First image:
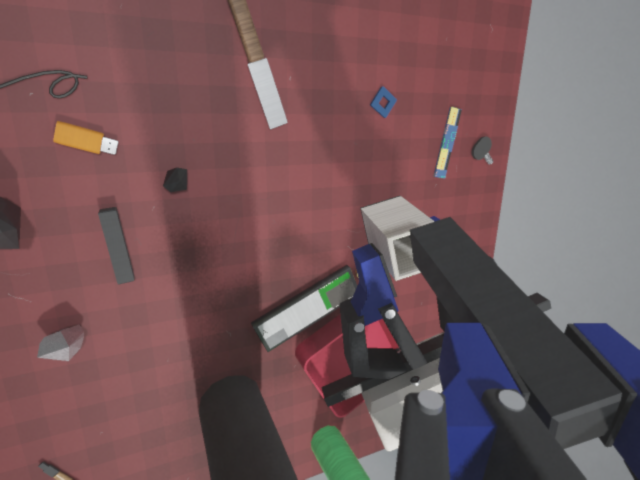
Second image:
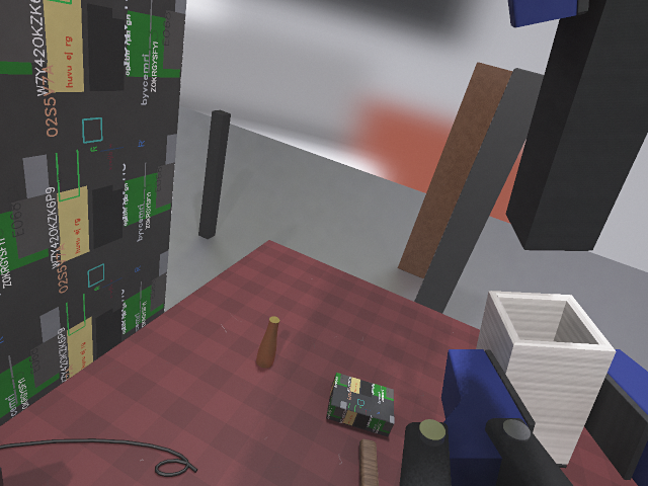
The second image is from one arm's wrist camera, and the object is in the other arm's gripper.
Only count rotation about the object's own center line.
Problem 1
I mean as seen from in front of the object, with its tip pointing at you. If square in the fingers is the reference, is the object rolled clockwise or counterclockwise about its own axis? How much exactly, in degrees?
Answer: 13 degrees clockwise
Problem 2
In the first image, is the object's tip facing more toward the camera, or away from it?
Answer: away
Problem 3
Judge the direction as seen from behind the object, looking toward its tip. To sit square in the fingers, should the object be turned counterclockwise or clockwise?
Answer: clockwise
